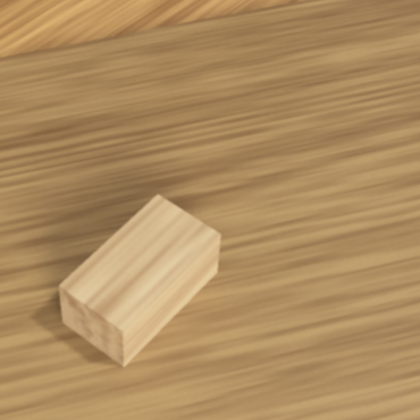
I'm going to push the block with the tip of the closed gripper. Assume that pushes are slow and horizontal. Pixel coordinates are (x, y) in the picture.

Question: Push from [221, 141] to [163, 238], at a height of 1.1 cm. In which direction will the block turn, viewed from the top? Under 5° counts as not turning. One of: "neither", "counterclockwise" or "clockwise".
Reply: neither
